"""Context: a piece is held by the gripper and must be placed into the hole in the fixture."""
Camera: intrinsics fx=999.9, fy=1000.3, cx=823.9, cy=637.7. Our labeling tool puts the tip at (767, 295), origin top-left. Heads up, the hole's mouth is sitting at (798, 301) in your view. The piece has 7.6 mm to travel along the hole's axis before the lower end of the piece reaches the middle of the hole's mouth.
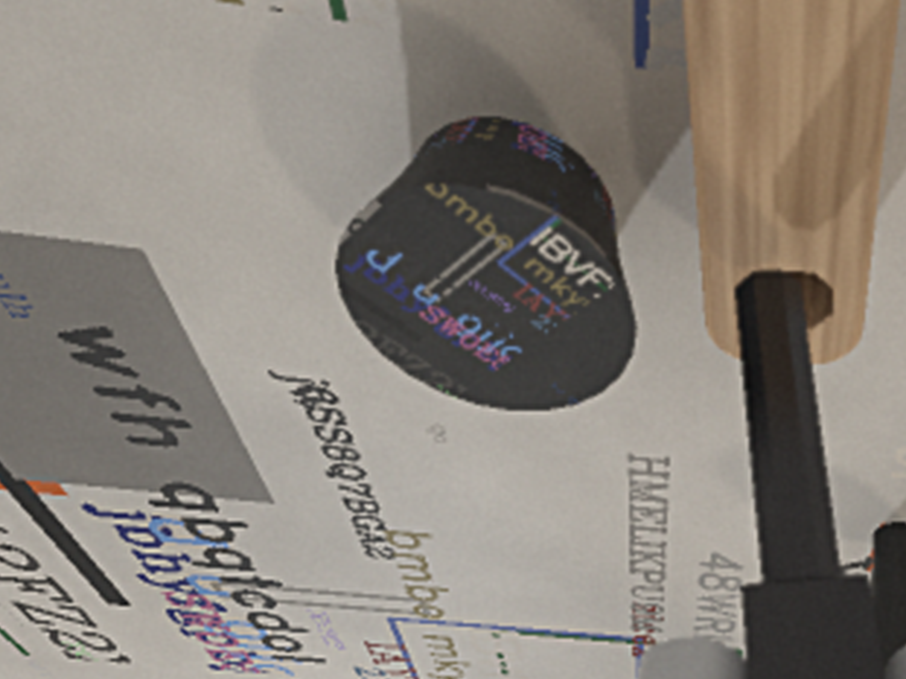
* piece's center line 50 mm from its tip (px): (801, 577)
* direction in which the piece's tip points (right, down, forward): [-0.11, -0.87, 0.47]
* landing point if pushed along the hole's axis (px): (769, 260)
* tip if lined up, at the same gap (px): (797, 335)

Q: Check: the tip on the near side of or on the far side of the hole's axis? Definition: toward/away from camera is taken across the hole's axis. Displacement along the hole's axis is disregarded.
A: near side

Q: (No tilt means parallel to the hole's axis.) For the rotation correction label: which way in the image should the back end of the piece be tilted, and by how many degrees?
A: Left, 7°

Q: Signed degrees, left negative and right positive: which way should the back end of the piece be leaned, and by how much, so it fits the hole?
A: -7°

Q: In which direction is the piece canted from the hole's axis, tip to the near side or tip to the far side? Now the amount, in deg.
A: near side, 1°
